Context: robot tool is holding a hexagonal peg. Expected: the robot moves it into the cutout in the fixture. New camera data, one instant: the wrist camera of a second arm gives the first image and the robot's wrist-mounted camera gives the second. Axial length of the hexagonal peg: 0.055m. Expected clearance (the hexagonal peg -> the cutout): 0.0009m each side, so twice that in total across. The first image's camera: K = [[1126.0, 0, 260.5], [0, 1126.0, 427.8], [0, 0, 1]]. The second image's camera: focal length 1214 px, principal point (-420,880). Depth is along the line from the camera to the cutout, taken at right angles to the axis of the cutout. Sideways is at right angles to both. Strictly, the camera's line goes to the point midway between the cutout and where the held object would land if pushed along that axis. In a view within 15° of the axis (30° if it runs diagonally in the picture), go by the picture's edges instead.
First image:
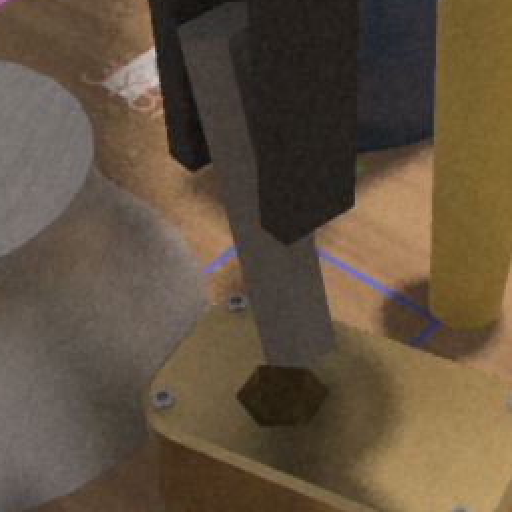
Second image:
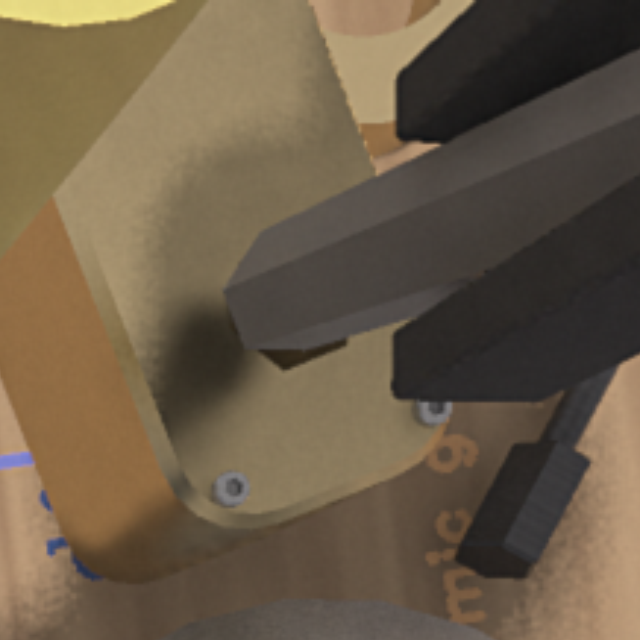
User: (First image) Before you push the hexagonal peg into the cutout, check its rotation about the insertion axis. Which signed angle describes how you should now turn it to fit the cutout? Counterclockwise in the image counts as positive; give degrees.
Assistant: +22.4°

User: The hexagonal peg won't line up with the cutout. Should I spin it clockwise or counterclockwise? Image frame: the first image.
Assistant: Spin it 22.4° counterclockwise.

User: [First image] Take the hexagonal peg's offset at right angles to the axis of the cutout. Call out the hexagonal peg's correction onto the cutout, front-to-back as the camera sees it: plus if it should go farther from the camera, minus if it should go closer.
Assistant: -4.8 mm

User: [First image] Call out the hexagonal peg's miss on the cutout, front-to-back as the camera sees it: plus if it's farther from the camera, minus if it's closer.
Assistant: +4.8 mm

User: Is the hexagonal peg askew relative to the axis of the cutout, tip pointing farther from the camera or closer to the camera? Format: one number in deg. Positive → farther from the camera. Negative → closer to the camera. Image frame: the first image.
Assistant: -9.6

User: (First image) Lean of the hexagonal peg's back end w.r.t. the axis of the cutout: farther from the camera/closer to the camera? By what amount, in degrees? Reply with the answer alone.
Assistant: 9.6 degrees farther

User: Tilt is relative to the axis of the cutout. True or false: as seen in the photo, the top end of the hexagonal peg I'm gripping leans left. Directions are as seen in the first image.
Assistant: True

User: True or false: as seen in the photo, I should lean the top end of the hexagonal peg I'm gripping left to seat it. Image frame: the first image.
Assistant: False

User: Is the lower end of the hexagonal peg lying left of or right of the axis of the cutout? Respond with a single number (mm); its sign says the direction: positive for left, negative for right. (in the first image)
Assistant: -3.0

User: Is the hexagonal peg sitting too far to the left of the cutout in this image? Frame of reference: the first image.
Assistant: No
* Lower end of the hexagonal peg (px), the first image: (298,344)
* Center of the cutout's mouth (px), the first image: (282,394)
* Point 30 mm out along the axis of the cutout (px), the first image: (275,259)
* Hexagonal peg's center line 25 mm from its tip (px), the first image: (267,213)
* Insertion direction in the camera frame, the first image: [0.05, 0.62, 0.78]
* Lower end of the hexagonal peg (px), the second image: (281,292)
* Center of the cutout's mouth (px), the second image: (293,303)
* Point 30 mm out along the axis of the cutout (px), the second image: (497,146)
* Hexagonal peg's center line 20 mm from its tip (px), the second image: (411,241)
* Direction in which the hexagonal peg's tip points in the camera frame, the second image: [-0.04, -0.24, 0.97]
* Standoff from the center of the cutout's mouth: 6.6 mm
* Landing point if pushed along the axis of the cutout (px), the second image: (246,319)
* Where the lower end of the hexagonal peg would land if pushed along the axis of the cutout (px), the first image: (299,371)
